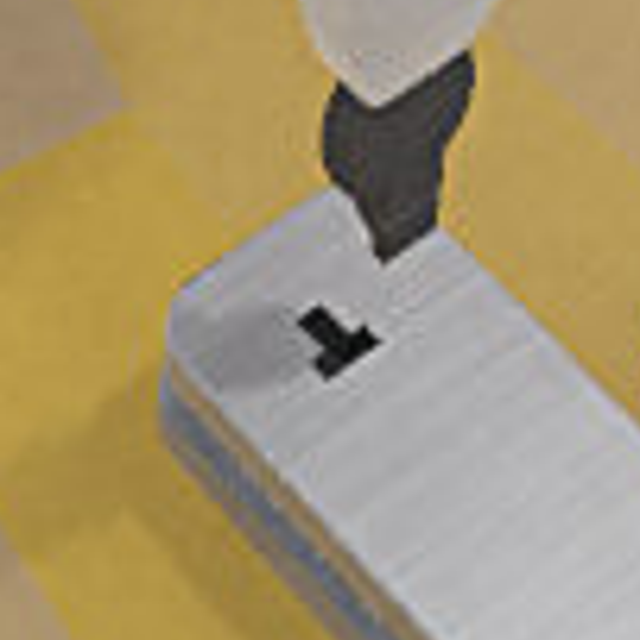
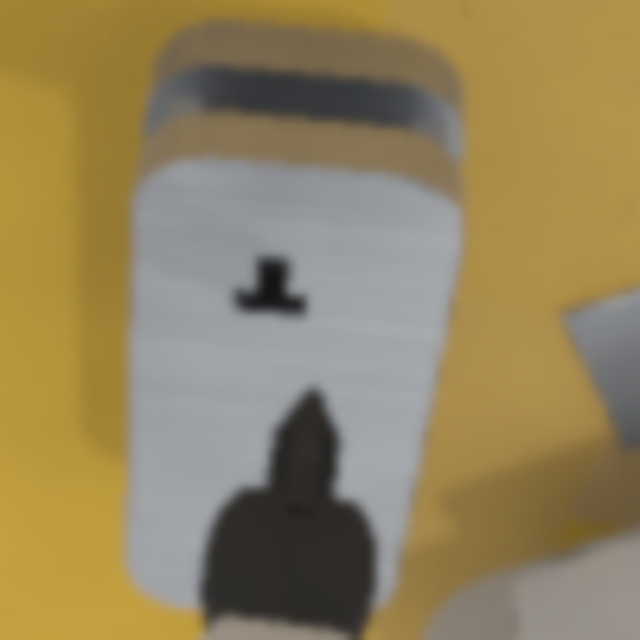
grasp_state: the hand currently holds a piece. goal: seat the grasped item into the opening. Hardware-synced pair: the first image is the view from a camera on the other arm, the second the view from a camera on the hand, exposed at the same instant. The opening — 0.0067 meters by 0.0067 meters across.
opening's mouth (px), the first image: [331, 336]
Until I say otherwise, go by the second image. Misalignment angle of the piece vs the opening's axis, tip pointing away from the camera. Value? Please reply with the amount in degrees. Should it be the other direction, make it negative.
5
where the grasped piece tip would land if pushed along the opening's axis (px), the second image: [318, 292]
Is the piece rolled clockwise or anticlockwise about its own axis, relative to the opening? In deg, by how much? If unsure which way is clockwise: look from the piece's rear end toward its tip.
clockwise, 1°
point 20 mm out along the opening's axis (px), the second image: [258, 452]
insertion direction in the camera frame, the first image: [0.02, 0.46, 0.89]
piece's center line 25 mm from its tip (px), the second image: [283, 616]
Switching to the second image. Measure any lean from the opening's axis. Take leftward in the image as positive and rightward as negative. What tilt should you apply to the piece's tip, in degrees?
3°
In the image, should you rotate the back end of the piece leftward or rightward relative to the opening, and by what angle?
Rightward, 3°
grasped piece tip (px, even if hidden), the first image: [386, 243]
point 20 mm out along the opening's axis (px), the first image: [357, 228]
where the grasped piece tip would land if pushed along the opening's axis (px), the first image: [367, 314]
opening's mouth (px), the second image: [271, 286]
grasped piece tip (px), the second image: [312, 400]
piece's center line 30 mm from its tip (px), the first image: [402, 42]
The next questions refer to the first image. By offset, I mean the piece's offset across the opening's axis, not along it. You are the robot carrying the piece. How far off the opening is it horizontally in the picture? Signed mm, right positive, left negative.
+3 mm
